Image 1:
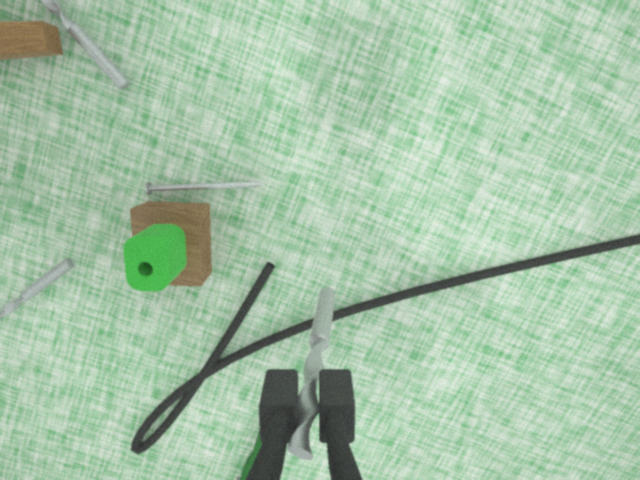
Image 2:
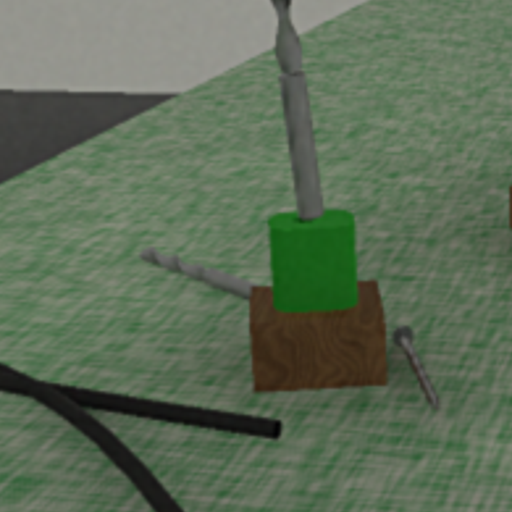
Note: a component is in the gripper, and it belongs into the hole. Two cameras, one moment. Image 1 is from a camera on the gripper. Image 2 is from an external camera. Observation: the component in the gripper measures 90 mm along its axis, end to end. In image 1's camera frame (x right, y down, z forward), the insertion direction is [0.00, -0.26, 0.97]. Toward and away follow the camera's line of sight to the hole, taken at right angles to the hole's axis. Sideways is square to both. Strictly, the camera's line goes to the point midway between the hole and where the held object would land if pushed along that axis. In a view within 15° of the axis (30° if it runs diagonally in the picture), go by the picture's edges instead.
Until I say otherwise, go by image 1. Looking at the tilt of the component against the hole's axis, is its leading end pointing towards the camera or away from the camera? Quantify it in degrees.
towards, 7°

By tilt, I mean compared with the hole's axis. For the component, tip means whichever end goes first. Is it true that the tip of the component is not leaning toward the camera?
No
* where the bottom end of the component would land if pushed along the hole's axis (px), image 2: (316, 308)
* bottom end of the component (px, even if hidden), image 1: (327, 293)
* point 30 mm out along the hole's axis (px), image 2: (299, 134)
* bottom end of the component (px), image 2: (311, 217)
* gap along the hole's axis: 27.4 mm

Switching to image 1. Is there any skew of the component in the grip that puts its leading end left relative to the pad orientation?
no
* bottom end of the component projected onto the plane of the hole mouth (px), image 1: (326, 273)

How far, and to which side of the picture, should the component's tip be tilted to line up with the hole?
2° to the left

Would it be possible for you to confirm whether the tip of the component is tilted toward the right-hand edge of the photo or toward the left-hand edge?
It is tilted toward the right-hand edge.
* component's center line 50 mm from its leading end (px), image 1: (316, 359)
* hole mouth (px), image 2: (304, 218)
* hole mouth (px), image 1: (144, 269)
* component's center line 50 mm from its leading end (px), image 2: (286, 38)
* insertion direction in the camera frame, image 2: [0.03, 0.94, 0.33]
